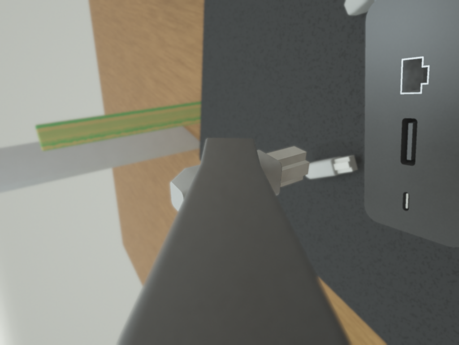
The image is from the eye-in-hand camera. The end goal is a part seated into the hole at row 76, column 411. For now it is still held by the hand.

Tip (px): [299, 162]
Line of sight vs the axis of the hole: 29.5 deg
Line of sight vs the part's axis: 48.8 deg
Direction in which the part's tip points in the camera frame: [0.84, -0.23, 0.49]
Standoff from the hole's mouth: 43 mm
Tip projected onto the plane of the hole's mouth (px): [368, 141]
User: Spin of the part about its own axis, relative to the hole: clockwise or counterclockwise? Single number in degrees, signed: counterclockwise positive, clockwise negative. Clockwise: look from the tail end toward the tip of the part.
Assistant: -13.1
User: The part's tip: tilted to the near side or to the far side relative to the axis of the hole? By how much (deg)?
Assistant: 0.1 deg to the near side
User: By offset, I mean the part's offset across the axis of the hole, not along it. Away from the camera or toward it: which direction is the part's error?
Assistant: Away from the camera.
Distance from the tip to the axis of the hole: 33 mm
